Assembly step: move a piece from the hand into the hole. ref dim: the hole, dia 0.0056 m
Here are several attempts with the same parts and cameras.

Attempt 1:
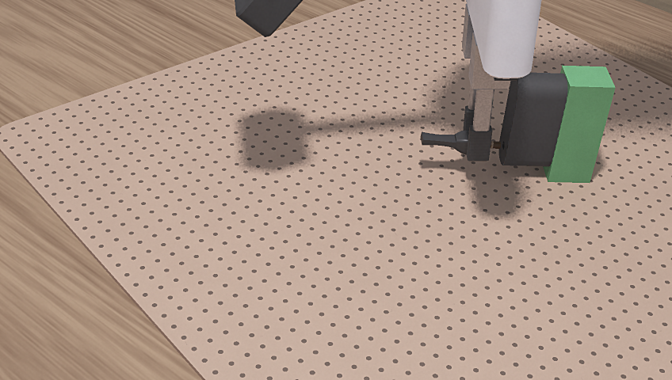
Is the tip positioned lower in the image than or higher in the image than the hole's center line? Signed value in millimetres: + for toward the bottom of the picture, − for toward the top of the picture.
0.0
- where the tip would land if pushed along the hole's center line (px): [503, 145]
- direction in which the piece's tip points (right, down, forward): [0.99, 0.08, 0.13]

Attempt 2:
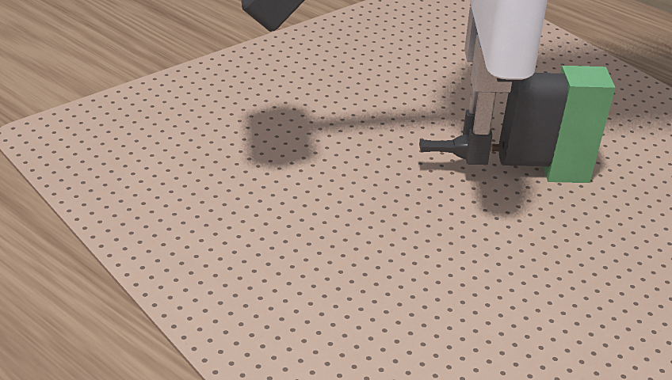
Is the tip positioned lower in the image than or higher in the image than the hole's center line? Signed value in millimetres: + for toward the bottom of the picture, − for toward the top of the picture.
1.6
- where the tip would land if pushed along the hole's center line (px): [503, 147]
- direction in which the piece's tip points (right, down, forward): [1.00, 0.02, 0.09]

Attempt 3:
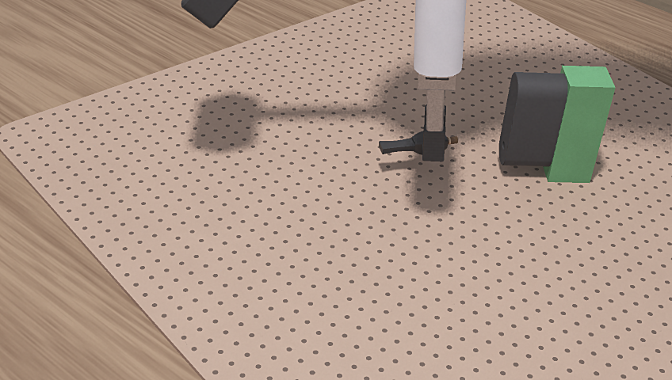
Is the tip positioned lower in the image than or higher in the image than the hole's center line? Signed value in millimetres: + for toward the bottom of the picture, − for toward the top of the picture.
-2.9
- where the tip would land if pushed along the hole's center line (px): [501, 141]
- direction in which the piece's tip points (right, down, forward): [0.97, -0.11, 0.22]

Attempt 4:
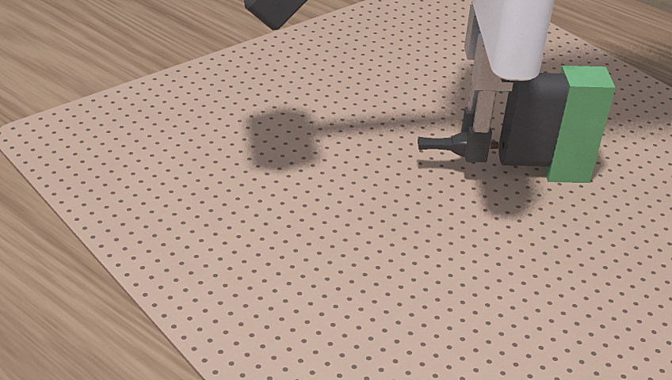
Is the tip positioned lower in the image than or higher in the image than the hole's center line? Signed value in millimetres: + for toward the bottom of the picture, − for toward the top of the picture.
0.0
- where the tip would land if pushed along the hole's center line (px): [503, 145]
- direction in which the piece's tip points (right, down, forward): [1.00, 0.02, 0.05]

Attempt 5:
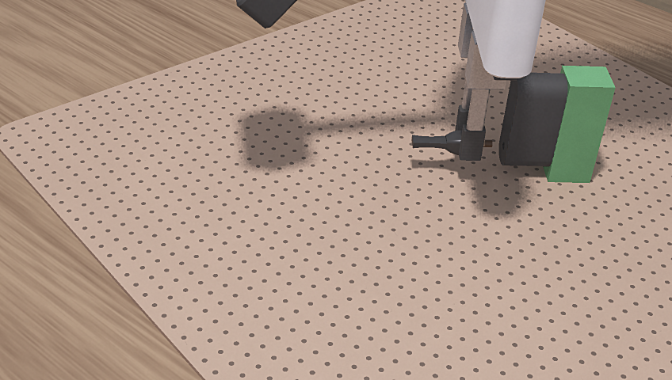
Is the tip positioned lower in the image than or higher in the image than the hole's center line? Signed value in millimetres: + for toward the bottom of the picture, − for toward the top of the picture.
-1.0
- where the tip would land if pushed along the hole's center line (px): [503, 143]
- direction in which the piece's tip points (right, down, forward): [1.00, 0.02, 0.06]

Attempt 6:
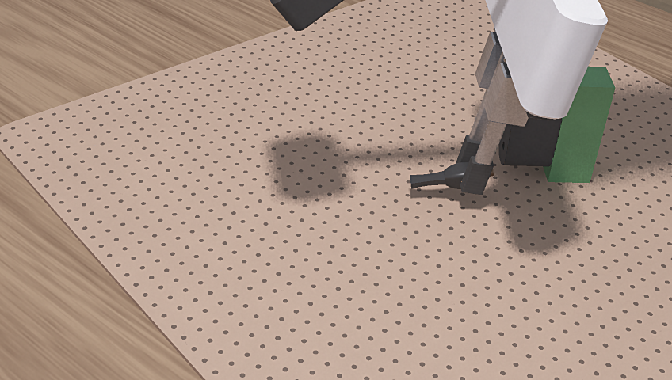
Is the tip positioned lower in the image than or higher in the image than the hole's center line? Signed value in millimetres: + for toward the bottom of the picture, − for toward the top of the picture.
17.4
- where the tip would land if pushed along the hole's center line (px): [511, 172]
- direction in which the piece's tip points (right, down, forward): [0.99, -0.12, -0.08]

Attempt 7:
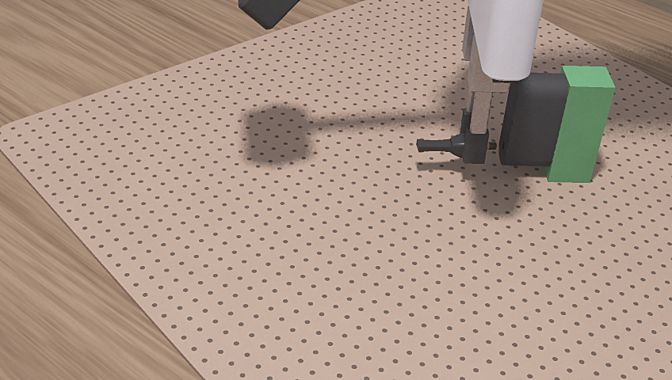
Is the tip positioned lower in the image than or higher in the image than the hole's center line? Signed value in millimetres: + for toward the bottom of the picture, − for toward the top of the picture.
0.4
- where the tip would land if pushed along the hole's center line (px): [502, 145]
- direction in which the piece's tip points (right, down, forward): [0.99, 0.00, 0.14]
